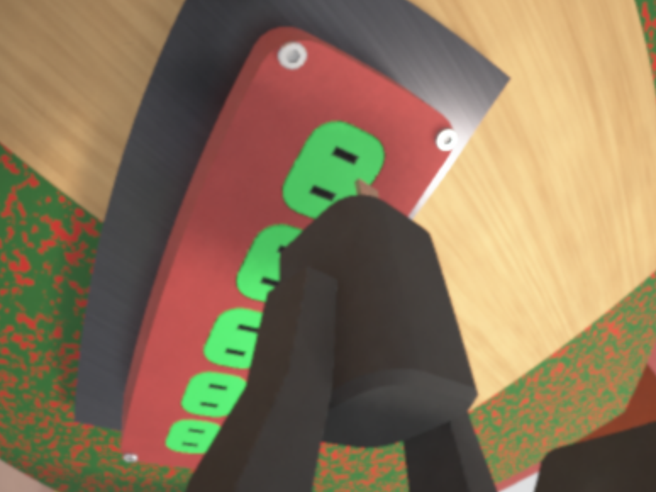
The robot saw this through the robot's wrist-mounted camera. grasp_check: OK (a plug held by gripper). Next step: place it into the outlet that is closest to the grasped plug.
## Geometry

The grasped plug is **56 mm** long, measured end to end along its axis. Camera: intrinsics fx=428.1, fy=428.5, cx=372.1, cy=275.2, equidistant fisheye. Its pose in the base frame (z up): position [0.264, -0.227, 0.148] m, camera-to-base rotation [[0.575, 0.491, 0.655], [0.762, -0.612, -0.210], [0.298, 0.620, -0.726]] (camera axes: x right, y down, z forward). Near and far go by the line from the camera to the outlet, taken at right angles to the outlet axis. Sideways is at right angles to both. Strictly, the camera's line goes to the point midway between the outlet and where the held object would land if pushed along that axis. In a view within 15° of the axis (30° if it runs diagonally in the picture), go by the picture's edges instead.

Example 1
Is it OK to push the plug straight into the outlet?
Not yet. Tilt the plug's back end 12 degrees to the right and 7 degrees toward the viewer, pivoting on its tip. Twist it 9 degrees anticlockwise, as seen from its back end. Then slide it straight in.

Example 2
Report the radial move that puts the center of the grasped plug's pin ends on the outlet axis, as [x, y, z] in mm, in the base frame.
[0.0, -0.1, 0.0]

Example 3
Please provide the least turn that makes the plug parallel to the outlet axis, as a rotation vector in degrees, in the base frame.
[-14, -3, 0]

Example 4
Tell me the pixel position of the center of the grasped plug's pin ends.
(348, 201)

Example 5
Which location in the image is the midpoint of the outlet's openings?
(333, 174)

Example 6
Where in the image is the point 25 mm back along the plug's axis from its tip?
(360, 280)

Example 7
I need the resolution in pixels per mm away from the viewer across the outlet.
3.1

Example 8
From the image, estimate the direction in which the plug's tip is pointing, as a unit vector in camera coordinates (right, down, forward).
[-0.14, -0.77, 0.62]

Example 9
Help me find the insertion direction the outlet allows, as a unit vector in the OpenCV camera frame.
[-0.30, -0.62, 0.73]

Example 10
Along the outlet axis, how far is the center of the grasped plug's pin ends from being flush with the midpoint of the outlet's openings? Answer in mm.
15 mm

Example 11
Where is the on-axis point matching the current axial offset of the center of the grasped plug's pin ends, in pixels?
(347, 201)

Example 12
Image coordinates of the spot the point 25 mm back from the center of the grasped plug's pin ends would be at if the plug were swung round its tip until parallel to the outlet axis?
(379, 261)

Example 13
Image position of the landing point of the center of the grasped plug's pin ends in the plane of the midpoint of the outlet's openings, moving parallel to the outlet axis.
(334, 174)

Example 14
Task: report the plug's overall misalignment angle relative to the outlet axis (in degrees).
14 degrees

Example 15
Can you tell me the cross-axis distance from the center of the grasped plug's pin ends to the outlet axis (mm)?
0 mm
